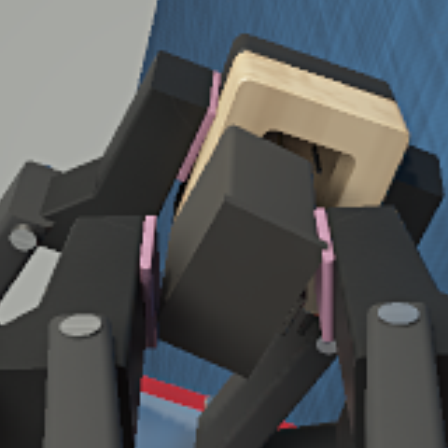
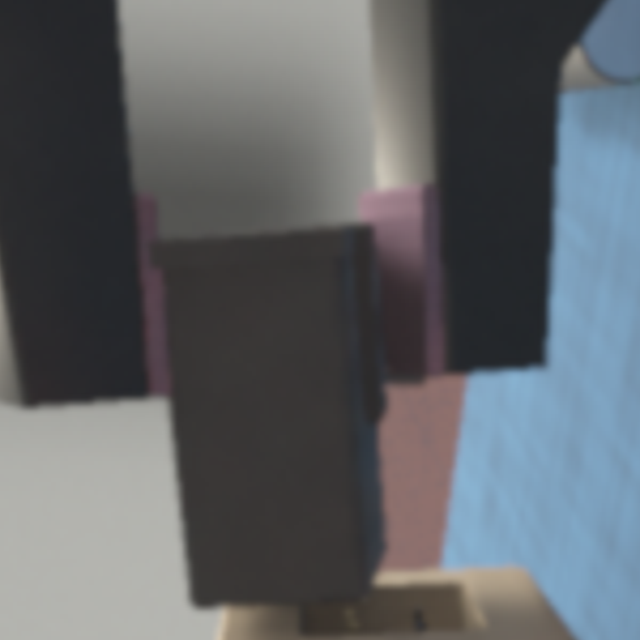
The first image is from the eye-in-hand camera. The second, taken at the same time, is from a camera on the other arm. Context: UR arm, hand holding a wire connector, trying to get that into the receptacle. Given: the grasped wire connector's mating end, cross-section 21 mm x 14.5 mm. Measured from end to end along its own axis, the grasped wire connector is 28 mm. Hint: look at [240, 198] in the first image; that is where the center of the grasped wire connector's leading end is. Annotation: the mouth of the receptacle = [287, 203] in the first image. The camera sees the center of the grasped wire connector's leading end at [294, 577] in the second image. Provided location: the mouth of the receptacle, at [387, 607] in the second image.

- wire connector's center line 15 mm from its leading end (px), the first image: [238, 245]
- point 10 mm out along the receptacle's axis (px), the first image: [291, 232]
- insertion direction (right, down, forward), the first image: [-0.01, -0.44, 0.90]
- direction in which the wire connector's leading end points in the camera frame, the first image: [0.03, -0.46, 0.89]
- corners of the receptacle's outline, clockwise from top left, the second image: [298, 589], [464, 580], [488, 628], [298, 639]
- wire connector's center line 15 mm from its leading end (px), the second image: [278, 398]
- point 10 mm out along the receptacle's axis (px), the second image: [381, 490]
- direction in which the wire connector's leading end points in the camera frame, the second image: [0.07, 0.95, 0.29]
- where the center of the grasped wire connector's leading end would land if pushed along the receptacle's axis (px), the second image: [296, 613]
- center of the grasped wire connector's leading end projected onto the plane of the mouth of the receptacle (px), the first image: [239, 190]

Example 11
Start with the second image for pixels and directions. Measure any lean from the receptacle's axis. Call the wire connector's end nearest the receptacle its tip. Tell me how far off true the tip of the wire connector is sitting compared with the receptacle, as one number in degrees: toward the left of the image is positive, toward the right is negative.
-2°

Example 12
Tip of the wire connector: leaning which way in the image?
Right

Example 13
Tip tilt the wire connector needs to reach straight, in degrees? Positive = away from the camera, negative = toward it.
-2°

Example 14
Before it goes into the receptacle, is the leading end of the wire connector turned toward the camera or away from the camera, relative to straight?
away

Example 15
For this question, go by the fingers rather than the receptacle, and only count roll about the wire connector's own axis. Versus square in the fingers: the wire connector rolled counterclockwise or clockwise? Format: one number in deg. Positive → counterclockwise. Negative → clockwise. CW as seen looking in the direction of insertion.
-29

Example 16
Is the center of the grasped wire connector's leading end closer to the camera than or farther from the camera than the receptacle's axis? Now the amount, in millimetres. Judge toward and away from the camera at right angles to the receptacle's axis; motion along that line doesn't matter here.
0.5 mm closer

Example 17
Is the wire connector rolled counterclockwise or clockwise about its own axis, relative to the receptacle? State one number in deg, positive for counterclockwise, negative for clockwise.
-7

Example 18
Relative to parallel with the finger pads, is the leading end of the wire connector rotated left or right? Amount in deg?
2° right
